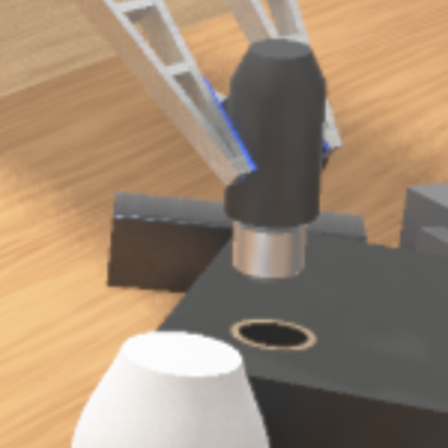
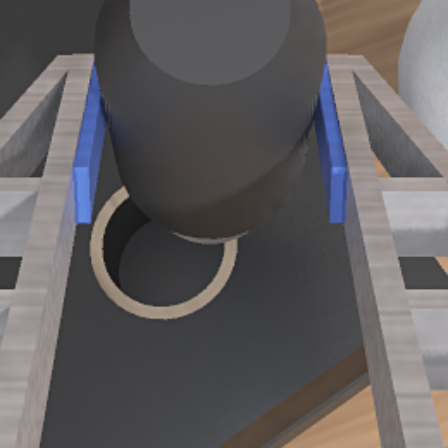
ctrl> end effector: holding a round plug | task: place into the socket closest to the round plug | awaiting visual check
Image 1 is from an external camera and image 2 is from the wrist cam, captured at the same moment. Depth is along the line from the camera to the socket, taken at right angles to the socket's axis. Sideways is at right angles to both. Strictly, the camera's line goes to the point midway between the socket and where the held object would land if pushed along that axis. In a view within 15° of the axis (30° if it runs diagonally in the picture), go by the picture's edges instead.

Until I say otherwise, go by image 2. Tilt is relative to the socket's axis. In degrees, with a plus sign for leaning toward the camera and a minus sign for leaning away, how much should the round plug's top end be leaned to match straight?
-2°
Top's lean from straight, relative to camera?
2° toward the camera.
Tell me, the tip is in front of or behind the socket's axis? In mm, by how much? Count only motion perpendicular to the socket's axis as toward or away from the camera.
0 mm
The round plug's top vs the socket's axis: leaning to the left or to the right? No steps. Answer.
Right
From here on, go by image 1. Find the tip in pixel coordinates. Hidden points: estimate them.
[267, 274]
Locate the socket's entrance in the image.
[273, 334]
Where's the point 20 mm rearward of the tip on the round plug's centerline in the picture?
[272, 183]
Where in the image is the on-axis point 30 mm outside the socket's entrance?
[290, 199]
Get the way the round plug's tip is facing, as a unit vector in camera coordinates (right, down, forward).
[-0.01, 0.91, 0.42]
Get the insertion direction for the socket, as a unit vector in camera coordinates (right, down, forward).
[-0.08, 0.92, 0.38]
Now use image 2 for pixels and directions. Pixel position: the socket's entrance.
[163, 244]
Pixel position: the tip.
[210, 183]
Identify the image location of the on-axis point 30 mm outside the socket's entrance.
[128, 172]
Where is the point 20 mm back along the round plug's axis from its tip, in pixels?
[210, 126]
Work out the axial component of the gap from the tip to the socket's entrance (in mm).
16
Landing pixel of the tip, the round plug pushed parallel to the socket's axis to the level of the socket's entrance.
[221, 220]
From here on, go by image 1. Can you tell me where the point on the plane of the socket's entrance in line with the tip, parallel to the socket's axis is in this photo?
[259, 344]
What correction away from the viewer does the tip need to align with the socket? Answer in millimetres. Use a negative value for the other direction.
+7
